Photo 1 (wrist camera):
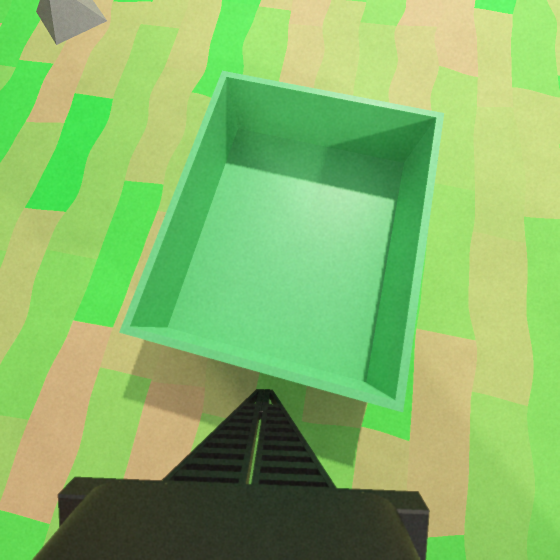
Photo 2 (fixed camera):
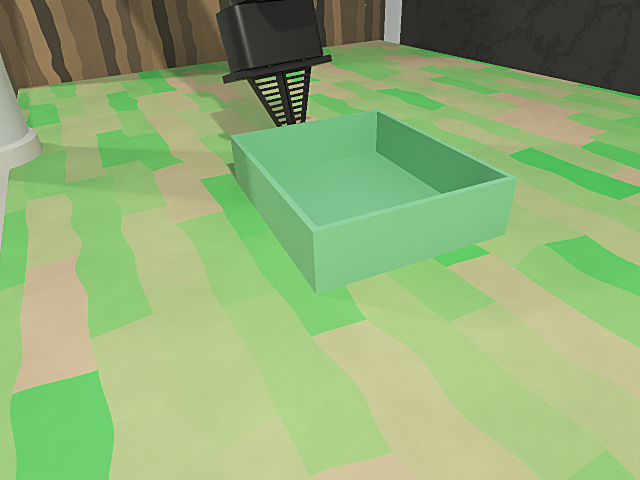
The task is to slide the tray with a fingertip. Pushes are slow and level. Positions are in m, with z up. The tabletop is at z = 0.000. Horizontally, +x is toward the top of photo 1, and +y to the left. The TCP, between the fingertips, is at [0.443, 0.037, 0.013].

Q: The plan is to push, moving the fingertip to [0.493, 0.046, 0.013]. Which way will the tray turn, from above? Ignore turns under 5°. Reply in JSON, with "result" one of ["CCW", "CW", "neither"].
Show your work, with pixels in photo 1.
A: The push goes from [264, 392] to [251, 304].
In photo 1, it goes mostly up.
The center of mass is at [294, 233].
The push's line passes left of the center of mass.
Pushing up, left of the center of mass, turns it clockwise.
Answer: {"result": "CW"}

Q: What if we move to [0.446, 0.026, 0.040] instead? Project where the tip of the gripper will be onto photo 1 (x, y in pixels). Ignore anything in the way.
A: [282, 400]

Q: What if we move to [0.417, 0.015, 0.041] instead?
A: [309, 476]

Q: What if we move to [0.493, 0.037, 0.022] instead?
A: [264, 303]

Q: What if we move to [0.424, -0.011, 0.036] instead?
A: [367, 453]

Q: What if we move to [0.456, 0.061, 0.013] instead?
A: [221, 369]

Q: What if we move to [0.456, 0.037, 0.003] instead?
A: [266, 366]

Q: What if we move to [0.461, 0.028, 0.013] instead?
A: [280, 360]
